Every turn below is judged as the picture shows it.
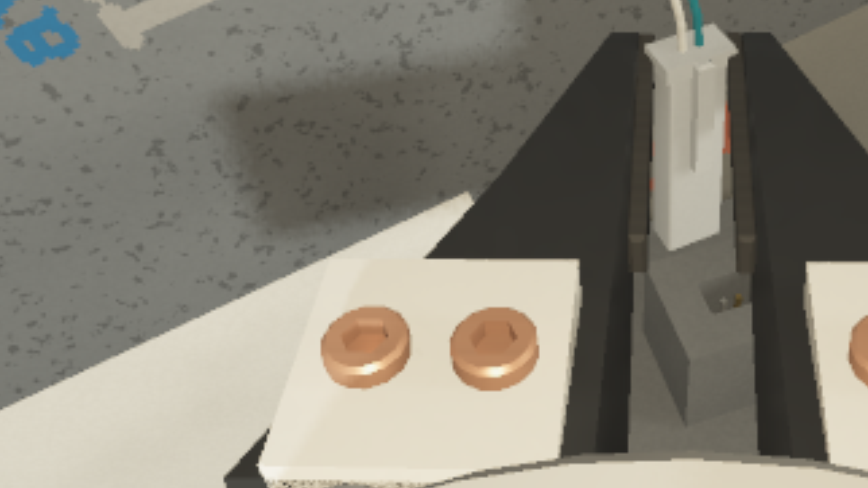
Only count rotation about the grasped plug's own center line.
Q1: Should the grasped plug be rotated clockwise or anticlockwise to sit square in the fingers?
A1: Clockwise
